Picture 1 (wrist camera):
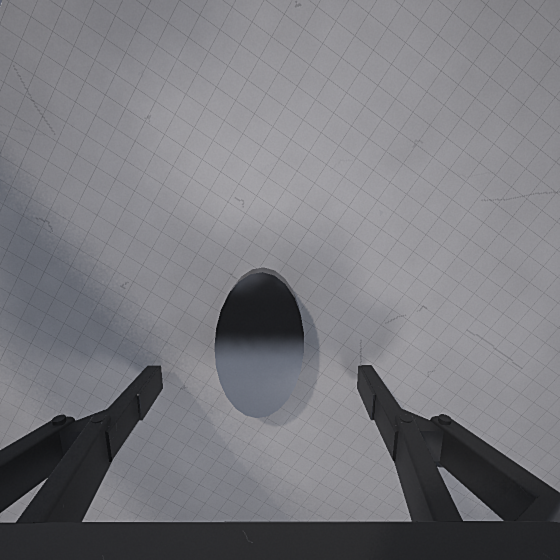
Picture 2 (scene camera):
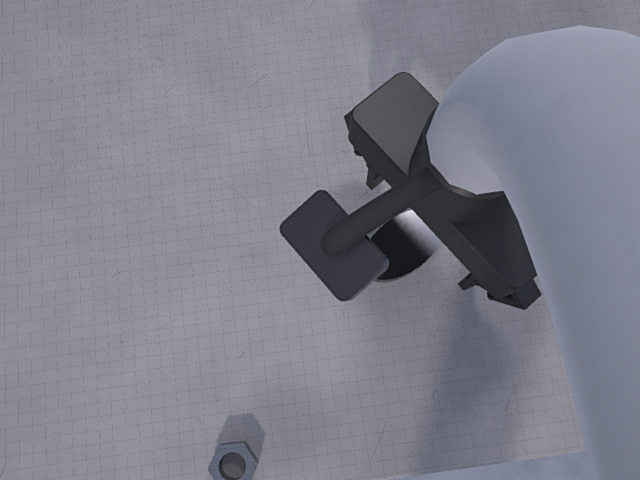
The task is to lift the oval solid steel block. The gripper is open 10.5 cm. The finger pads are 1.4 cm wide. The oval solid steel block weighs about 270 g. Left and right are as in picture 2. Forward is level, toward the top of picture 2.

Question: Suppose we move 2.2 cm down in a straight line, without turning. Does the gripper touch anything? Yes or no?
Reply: Yes
